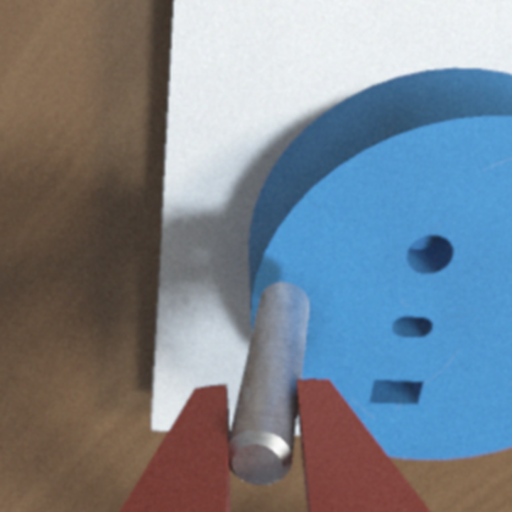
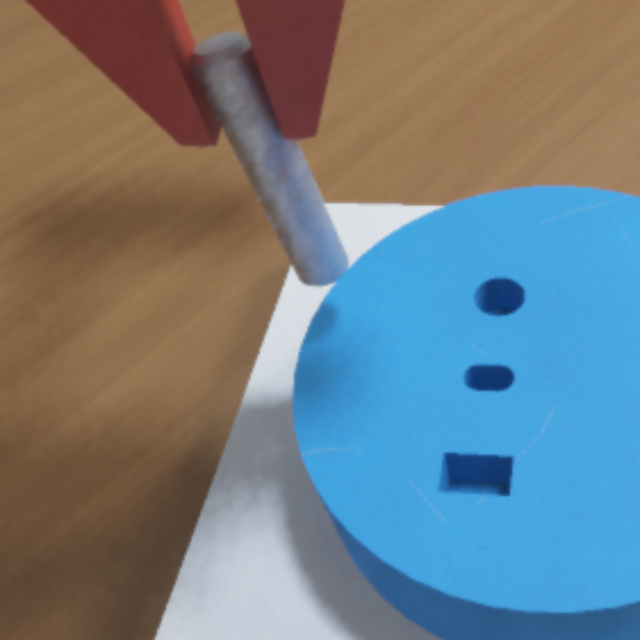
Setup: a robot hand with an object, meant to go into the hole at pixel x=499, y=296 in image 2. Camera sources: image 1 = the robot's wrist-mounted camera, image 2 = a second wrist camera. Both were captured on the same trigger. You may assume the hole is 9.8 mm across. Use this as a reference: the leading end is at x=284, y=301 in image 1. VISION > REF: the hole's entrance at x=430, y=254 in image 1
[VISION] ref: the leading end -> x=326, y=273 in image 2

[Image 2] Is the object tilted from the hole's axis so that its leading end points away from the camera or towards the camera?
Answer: Towards
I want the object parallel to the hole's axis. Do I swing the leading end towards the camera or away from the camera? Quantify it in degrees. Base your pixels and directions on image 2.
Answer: Away, 9°
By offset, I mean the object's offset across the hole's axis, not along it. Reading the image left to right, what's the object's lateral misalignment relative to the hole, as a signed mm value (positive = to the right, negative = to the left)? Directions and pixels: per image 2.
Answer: -30.2 mm
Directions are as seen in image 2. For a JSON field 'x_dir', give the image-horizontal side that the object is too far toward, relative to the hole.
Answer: left
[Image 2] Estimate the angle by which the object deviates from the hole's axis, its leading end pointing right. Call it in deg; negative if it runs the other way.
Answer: 7
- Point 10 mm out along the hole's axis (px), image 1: x=442, y=285
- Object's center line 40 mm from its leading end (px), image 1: x=259, y=450
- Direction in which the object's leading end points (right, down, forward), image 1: [0.09, -0.34, 0.94]
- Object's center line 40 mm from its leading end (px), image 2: x=225, y=60
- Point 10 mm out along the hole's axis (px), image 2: x=496, y=259
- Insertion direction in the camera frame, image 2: [0.05, 0.63, 0.78]
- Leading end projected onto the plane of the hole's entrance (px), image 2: x=338, y=312
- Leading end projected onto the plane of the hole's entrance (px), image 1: x=281, y=268
